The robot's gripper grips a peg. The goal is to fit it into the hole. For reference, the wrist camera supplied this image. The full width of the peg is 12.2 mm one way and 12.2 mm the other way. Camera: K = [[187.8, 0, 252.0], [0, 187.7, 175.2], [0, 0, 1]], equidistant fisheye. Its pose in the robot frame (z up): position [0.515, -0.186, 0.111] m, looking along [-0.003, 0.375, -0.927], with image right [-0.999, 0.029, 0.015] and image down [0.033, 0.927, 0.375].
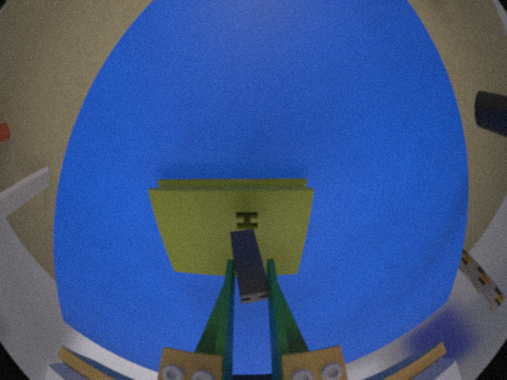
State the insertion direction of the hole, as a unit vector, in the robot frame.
[0.00, 0.00, -1.00]

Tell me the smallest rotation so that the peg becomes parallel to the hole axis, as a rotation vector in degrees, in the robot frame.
[13, 10, 0]

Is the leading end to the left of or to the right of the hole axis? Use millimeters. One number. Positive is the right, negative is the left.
-2.6

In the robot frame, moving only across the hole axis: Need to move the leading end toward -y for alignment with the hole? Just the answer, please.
No

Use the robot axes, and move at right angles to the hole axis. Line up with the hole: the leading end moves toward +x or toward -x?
-x

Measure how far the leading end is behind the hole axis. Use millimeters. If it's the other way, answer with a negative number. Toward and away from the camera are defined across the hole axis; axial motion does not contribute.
-1.5

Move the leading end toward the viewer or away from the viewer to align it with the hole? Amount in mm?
1.5 mm away

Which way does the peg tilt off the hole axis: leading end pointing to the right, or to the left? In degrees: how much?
11 degrees left

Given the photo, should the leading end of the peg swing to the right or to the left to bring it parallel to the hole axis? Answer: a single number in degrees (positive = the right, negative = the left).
11

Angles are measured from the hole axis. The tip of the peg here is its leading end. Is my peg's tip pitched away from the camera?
No.
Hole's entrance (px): [247, 221]
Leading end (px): [241, 237]
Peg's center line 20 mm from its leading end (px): [248, 270]
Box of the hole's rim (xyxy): [236, 212, 257, 229]
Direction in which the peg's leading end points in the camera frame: [-0.19, -0.56, 0.81]
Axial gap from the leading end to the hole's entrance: 16.8 mm
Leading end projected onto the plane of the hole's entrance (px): [242, 219]
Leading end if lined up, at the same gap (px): [246, 239]
